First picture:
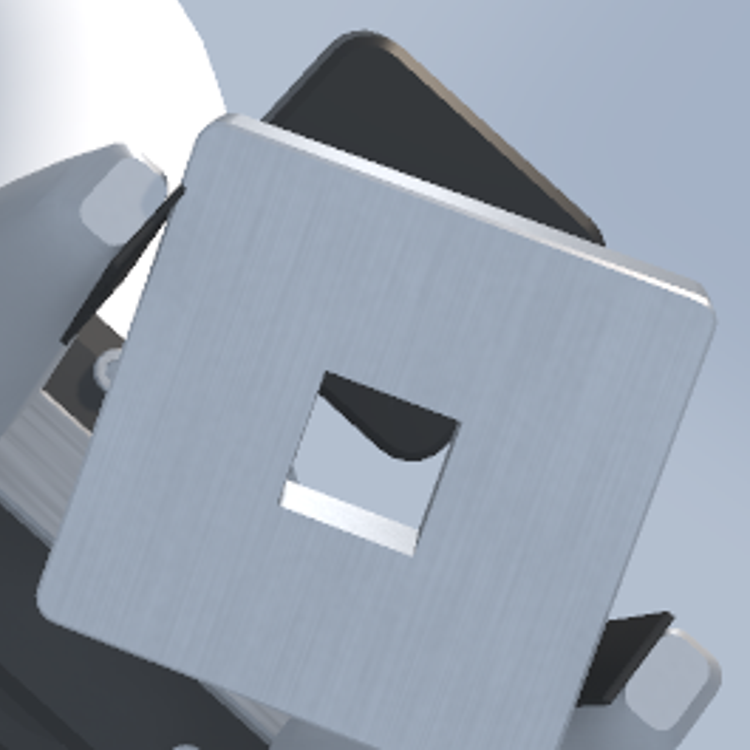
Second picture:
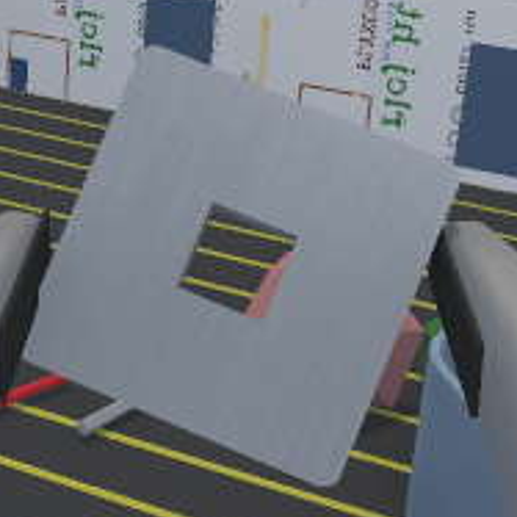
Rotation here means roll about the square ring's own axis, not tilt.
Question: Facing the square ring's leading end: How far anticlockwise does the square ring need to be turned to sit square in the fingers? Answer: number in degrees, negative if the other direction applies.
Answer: -21

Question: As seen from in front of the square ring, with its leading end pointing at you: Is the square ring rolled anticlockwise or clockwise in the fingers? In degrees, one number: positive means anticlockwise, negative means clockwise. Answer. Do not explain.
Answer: 21
